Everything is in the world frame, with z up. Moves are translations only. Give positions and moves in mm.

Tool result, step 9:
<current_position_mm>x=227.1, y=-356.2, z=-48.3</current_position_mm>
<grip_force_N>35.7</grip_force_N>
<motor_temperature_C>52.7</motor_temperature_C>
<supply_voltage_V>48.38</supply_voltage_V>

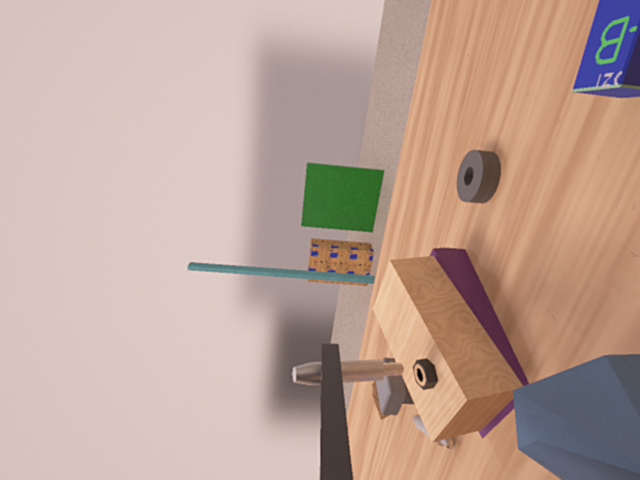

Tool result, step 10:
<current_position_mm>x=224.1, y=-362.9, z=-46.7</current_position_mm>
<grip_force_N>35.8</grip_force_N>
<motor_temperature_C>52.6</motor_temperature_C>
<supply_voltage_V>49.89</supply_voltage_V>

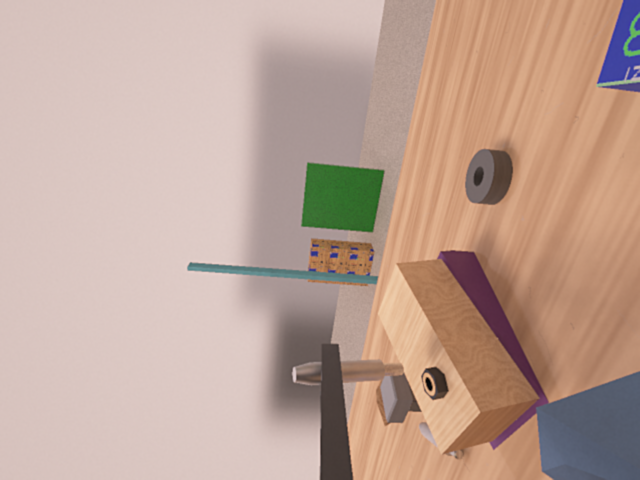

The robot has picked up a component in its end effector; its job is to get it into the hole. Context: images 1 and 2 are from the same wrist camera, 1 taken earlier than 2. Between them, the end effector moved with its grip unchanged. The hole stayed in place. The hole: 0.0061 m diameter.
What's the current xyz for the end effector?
x=224.1, y=-362.9, z=-46.7
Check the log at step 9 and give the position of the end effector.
x=227.1, y=-356.2, z=-48.3
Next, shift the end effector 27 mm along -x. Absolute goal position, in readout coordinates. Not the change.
x=197.1, y=-362.9, z=-46.7
